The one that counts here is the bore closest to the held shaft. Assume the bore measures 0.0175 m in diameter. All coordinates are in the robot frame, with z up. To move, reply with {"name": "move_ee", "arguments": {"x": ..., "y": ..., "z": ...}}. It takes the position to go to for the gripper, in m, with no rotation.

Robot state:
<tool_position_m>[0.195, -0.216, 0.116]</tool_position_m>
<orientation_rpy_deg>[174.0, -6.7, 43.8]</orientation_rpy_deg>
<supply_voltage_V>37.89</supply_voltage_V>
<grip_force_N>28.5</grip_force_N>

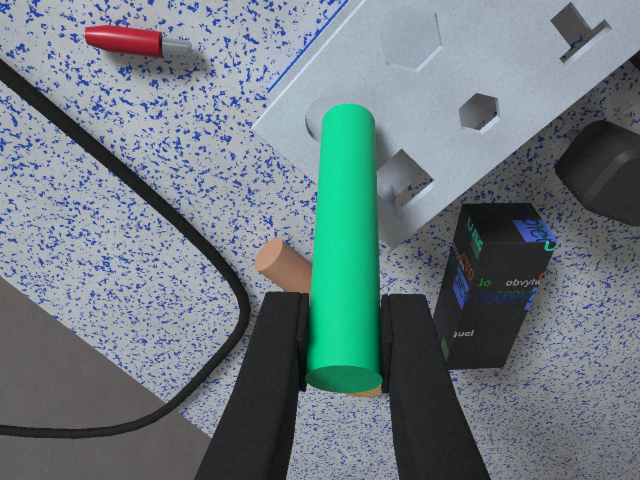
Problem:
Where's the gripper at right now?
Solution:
[0.195, -0.216, 0.116]
